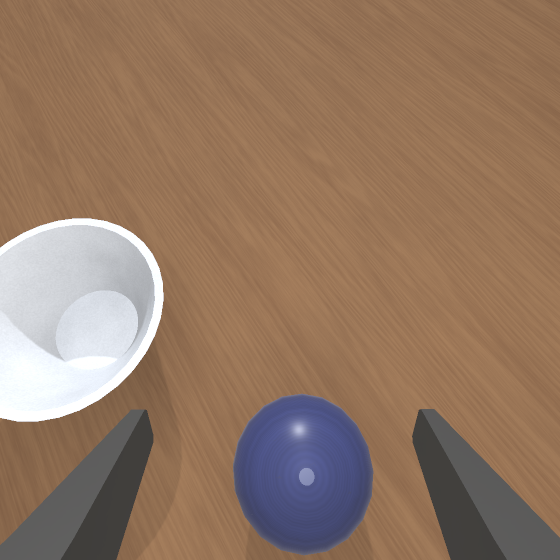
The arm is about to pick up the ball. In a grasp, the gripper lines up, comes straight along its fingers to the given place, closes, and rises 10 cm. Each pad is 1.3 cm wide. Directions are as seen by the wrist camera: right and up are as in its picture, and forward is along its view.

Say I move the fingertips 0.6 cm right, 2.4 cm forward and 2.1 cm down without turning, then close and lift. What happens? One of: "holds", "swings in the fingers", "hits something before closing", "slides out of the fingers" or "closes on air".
holds

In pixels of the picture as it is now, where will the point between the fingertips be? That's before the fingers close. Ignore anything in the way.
[298, 455]

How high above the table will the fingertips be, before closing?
3.8 cm
